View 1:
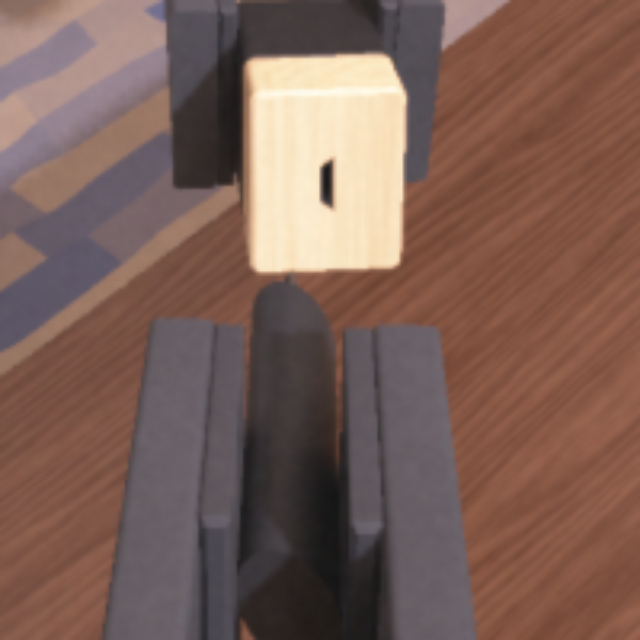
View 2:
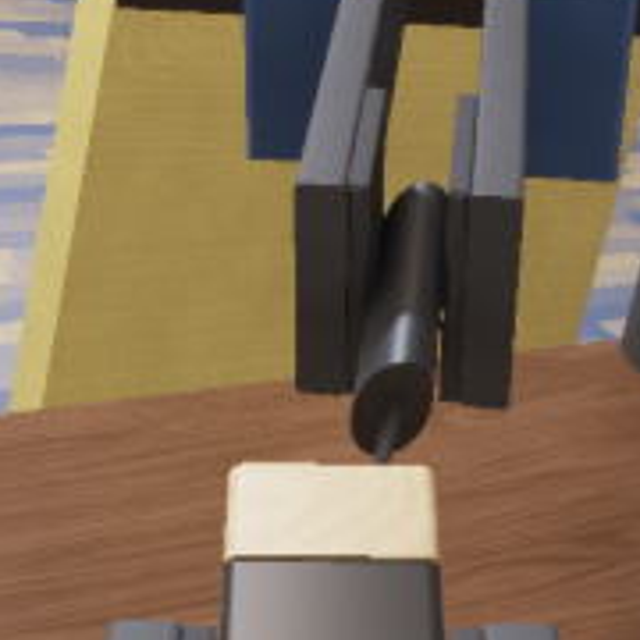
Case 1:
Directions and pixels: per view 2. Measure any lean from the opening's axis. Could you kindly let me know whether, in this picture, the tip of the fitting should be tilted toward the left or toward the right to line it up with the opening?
The tip should be tilted toward the right.

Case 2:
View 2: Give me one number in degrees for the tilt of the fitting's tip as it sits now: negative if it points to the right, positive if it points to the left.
+6°

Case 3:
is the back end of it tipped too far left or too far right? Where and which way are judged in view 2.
right

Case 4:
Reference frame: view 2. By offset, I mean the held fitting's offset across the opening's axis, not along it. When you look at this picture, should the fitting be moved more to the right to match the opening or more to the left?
left

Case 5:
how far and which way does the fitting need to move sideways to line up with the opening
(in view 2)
3.9 mm left

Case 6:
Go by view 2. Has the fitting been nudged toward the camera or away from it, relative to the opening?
Away from it

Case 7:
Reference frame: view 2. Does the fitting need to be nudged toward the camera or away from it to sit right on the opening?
Toward it

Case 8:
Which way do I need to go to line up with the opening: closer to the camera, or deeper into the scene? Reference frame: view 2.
Closer to the camera.

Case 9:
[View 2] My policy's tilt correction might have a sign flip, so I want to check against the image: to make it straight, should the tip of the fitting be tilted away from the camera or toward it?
The tip should be tilted away from the camera.

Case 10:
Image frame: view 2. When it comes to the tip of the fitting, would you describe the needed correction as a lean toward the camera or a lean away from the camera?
Away

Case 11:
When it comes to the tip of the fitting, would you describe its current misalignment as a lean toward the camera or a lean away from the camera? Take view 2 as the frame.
Toward
